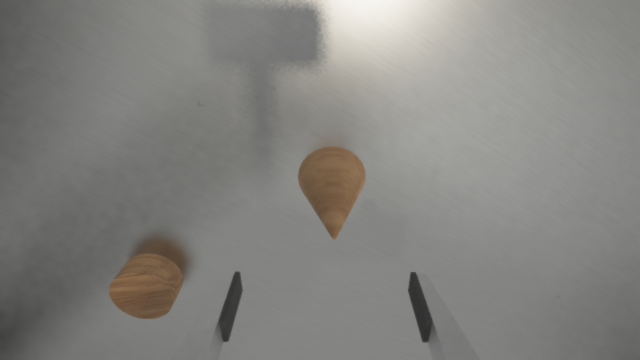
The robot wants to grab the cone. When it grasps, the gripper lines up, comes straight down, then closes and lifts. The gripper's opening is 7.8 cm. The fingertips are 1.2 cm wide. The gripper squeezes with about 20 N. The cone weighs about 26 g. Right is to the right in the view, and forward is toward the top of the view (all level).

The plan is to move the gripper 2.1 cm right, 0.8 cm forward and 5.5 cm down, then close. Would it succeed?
Yes.

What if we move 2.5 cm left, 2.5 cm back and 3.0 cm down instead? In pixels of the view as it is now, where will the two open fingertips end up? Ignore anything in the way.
(214, 275) and (349, 276)

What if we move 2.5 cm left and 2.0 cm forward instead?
(180, 246) and (357, 246)

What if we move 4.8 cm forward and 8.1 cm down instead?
(261, 126) and (389, 125)

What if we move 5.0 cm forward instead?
(229, 187) and (423, 187)

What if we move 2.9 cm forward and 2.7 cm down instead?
(247, 197) and (404, 196)

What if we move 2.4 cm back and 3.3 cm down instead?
(257, 271) and (392, 271)

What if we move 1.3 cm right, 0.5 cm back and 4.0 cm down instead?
(279, 237) and (415, 237)
